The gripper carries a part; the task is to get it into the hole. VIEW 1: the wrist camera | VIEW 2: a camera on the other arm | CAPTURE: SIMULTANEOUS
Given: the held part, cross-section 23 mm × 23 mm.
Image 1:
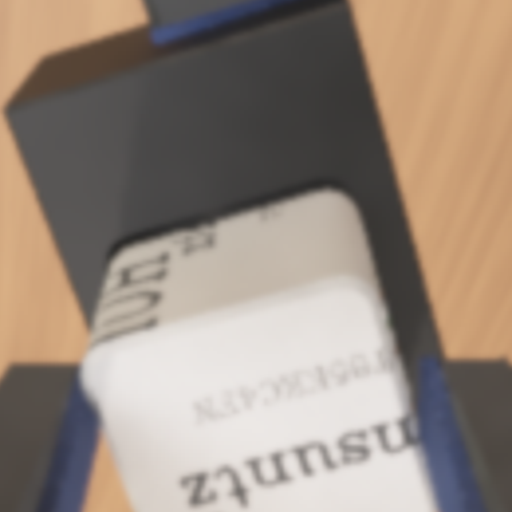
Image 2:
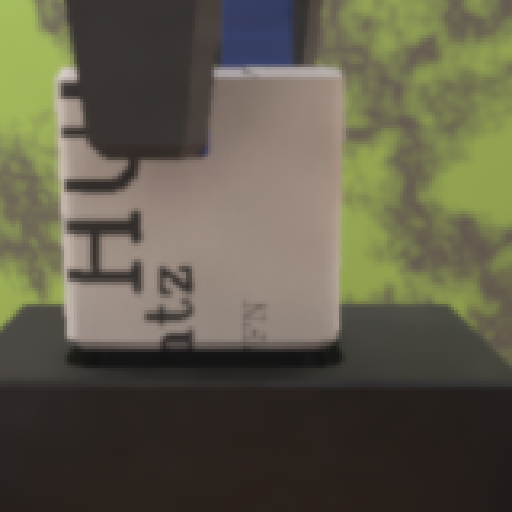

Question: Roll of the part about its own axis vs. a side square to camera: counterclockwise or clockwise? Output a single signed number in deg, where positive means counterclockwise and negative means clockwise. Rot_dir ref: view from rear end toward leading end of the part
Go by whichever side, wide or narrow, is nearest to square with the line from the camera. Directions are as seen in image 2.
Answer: -2
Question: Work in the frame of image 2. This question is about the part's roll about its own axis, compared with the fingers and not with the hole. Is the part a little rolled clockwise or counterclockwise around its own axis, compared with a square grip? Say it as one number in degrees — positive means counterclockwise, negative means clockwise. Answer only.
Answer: 16
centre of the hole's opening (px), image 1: (259, 325)
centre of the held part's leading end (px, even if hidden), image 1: (261, 332)
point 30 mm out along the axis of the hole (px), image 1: (261, 486)
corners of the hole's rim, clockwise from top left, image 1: (95, 244), (349, 169), (415, 401), (178, 465)
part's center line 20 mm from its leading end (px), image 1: (263, 432)
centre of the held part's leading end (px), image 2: (205, 321)
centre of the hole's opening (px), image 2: (207, 335)
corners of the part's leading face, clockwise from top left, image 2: (104, 299), (313, 299), (332, 348), (72, 349)
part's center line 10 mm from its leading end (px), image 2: (204, 213)
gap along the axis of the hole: 1.4 mm
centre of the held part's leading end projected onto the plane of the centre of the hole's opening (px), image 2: (206, 335)
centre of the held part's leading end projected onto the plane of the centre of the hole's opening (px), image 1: (261, 326)
